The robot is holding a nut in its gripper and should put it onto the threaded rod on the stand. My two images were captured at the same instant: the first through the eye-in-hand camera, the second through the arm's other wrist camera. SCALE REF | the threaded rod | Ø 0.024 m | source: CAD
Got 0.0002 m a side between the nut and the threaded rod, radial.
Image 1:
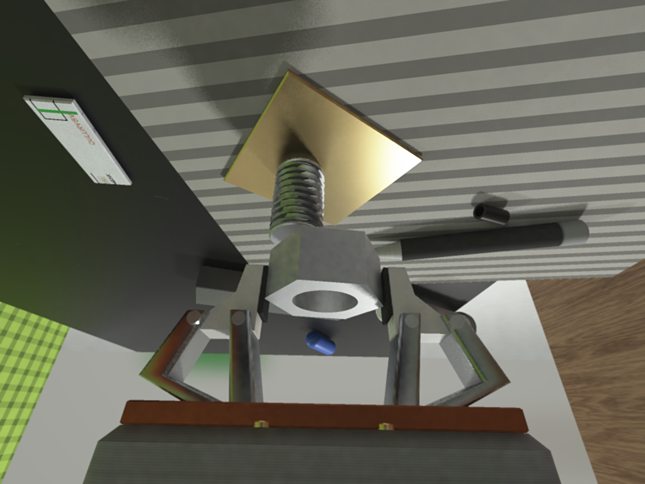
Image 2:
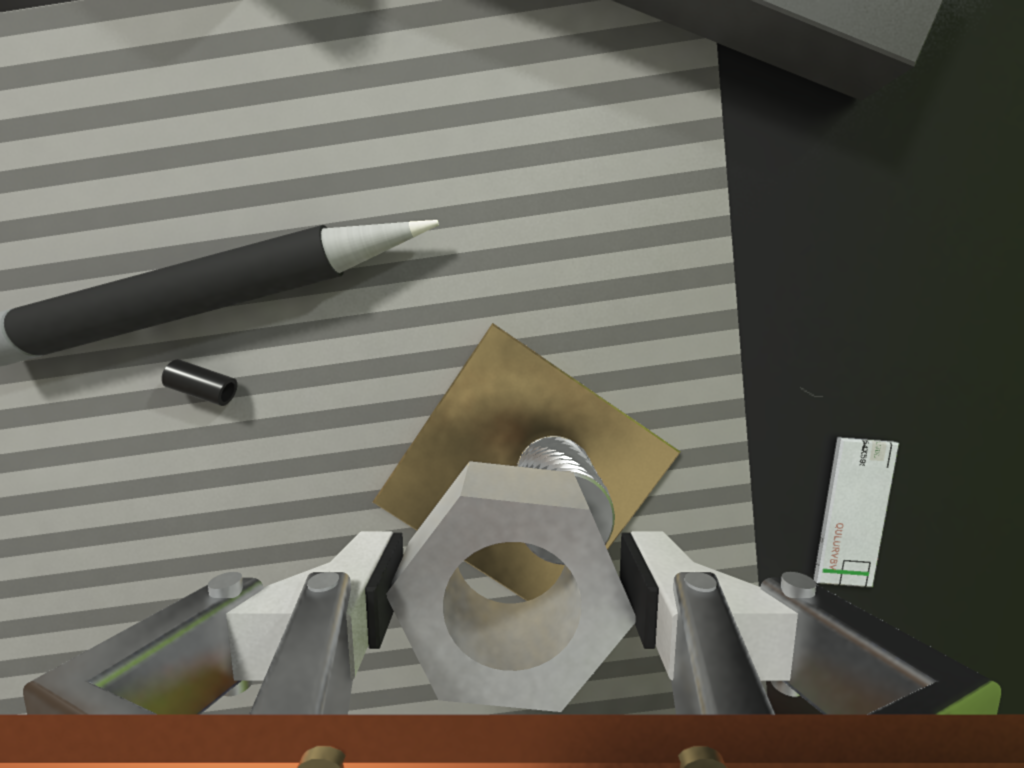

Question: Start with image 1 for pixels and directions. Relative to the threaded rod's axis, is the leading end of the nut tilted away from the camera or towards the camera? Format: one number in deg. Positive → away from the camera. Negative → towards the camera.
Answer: 0.2
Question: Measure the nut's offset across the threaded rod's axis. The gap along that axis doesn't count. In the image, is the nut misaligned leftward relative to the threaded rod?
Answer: No
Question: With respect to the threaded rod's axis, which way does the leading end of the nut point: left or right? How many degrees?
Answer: Right, 0.8 degrees
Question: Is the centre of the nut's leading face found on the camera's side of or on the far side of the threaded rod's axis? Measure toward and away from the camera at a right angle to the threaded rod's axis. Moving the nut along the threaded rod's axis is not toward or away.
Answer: Camera's side
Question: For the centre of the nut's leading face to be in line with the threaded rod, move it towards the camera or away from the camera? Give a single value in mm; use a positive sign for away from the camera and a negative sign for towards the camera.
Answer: 4.0
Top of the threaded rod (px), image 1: (295, 238)
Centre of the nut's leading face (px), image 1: (326, 253)
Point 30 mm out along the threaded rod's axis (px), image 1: (291, 306)
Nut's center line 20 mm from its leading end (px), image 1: (325, 301)
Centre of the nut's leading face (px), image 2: (511, 551)
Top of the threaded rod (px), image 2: (566, 520)
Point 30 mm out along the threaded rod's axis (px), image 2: (586, 591)
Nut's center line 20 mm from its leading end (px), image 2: (512, 606)
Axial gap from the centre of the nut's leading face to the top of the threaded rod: 8.8 mm
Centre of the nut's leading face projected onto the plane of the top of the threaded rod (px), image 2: (511, 533)
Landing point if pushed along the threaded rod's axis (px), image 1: (326, 235)
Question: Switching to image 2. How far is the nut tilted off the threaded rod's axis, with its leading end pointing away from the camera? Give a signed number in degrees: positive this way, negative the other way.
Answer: -0.3
